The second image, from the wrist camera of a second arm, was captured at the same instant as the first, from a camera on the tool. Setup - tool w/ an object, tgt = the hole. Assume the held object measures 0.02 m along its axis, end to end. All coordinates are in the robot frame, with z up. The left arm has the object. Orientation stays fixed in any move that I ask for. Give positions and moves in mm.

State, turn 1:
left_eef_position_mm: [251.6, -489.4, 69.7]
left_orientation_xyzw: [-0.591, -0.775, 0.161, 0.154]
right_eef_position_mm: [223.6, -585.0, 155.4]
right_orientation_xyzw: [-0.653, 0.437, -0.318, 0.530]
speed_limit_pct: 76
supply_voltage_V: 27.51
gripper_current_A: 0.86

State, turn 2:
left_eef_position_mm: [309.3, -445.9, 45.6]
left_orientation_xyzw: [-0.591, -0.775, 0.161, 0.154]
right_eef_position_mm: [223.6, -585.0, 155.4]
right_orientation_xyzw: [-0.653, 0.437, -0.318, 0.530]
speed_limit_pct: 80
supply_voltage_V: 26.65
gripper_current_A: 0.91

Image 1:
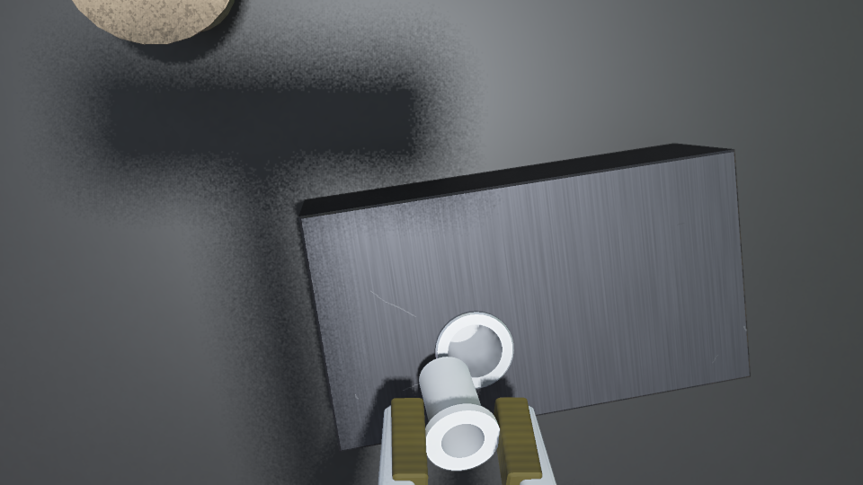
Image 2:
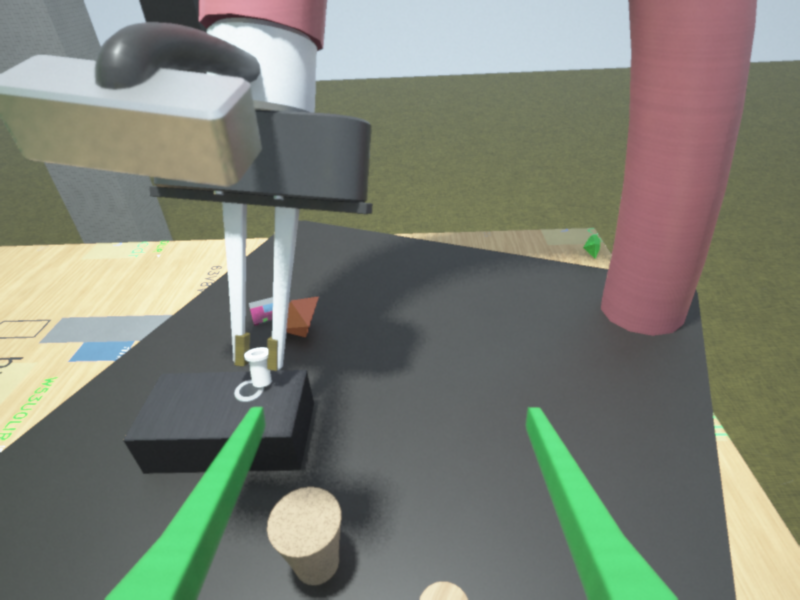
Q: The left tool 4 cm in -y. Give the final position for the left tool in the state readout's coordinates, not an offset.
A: [309.3, -485.9, 45.6]
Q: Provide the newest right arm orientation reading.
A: [-0.653, 0.437, -0.318, 0.530]
